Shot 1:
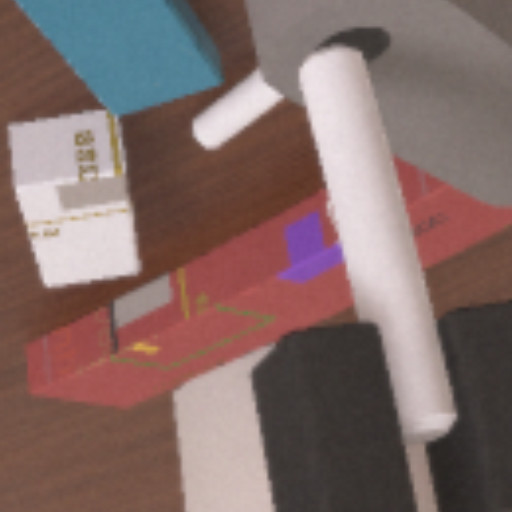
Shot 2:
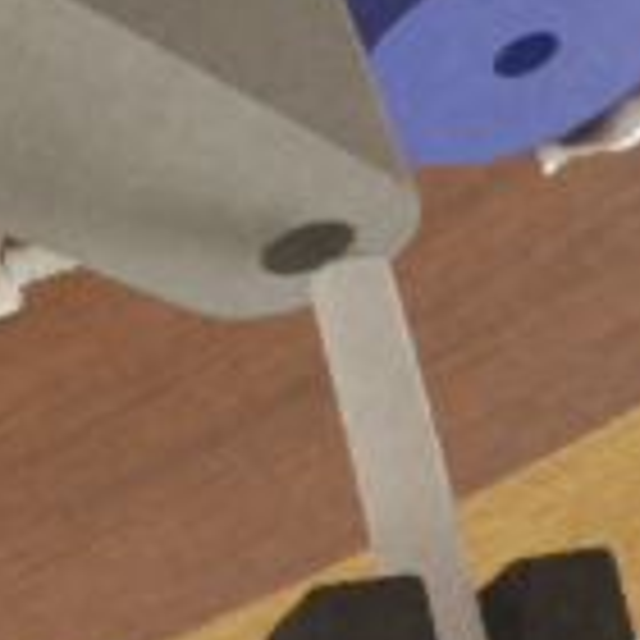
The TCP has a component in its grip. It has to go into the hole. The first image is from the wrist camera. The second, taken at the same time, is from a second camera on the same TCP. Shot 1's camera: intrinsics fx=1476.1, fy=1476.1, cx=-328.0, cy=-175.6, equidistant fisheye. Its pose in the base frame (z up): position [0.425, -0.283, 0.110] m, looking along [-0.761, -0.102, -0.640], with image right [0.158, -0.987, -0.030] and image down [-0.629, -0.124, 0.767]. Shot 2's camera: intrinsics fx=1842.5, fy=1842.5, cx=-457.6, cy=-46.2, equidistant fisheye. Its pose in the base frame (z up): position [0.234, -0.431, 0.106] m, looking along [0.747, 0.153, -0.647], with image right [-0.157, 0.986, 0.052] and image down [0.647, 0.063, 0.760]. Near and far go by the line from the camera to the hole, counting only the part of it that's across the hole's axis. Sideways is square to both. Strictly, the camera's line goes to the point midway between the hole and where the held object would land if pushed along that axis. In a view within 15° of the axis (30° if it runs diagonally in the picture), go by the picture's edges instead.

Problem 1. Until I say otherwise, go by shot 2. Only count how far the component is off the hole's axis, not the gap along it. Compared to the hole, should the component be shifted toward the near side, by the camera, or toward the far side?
Toward the near side, 2.2 mm.
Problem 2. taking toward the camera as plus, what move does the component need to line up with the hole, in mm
+2.2 mm
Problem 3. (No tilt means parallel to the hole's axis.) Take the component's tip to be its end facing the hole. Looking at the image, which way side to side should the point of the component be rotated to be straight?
Left
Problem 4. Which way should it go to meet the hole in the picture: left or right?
Left
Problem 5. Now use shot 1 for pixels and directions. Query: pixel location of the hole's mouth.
(352, 48)
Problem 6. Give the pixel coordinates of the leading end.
(328, 57)
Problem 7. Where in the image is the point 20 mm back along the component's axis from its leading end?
(383, 265)
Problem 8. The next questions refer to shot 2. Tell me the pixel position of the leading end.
(346, 267)
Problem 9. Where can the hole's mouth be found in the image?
(308, 248)
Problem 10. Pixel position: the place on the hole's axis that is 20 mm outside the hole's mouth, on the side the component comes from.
(384, 503)
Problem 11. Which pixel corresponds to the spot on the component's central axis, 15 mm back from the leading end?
(396, 455)
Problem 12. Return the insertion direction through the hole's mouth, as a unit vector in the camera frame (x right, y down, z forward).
[-0.05, -0.76, 0.65]
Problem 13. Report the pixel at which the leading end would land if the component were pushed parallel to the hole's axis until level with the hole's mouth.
(341, 251)
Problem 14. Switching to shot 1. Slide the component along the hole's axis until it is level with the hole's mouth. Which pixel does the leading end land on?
(325, 44)
